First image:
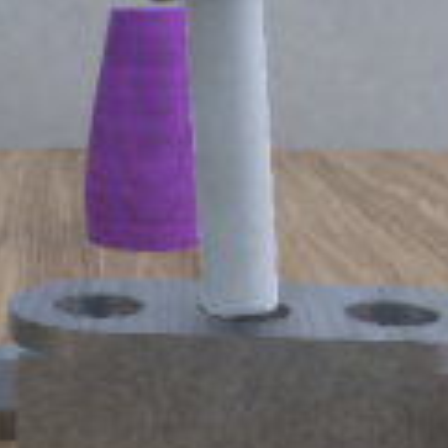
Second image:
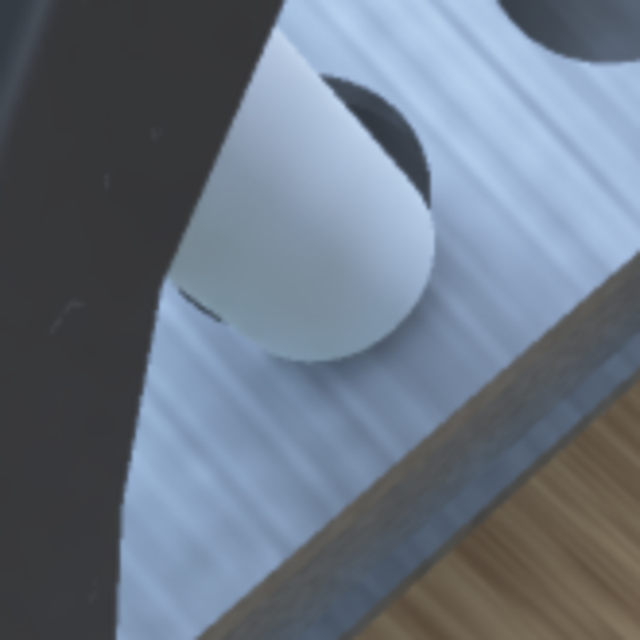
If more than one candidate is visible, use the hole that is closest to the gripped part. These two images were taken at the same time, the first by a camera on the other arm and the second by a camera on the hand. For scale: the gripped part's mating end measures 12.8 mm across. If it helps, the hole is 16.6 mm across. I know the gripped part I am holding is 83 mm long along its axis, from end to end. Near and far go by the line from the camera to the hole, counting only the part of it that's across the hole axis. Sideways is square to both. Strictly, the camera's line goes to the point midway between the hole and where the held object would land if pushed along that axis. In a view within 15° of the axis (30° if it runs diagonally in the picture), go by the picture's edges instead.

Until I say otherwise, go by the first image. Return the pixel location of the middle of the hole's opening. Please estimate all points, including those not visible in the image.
(243, 309)
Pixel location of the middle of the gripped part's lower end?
(241, 310)
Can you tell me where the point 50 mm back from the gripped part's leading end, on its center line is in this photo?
(223, 13)
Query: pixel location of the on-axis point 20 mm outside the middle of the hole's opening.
(249, 197)
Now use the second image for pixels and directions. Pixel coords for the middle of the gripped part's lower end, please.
(332, 261)
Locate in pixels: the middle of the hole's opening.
(293, 200)
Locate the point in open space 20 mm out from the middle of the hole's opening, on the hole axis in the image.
(244, 105)
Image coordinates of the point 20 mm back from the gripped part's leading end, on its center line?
(228, 163)
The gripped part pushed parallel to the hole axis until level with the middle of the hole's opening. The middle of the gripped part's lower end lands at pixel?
(334, 265)
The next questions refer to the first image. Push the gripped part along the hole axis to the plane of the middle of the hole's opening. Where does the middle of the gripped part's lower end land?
(240, 316)
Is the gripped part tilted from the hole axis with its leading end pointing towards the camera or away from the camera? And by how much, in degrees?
towards, 7°
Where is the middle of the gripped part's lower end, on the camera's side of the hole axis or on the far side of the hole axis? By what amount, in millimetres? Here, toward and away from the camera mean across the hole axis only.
camera's side, 5.0 mm
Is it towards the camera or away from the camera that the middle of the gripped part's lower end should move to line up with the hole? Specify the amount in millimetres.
away, 5.0 mm
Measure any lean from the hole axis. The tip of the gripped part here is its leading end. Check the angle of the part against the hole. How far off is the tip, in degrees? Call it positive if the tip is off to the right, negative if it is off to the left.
+6°
